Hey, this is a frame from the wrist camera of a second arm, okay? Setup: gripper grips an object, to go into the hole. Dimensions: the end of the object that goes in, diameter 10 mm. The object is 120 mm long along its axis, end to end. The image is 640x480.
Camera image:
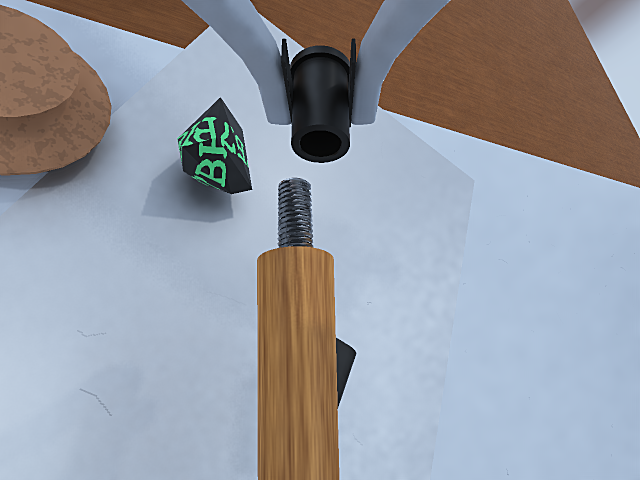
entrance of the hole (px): [320, 145]
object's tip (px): [294, 186]
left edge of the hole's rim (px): [300, 144]
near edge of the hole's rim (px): [321, 131]
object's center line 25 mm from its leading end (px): [295, 265]
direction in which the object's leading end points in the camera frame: [-0.05, -0.93, 0.38]
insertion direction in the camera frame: [-0.01, -0.92, 0.39]
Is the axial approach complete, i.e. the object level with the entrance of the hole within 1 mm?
no
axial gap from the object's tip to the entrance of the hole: 0.75 cm
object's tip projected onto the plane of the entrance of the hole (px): [295, 164]
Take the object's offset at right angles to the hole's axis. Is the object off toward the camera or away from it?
away
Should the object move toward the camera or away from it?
toward
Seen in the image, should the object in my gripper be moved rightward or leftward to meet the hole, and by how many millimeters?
Rightward, 7.2 mm
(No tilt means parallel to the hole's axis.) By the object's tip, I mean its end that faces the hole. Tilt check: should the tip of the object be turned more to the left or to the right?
right
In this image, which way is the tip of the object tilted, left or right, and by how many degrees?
Left, 2.4 degrees
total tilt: 2.6 deg
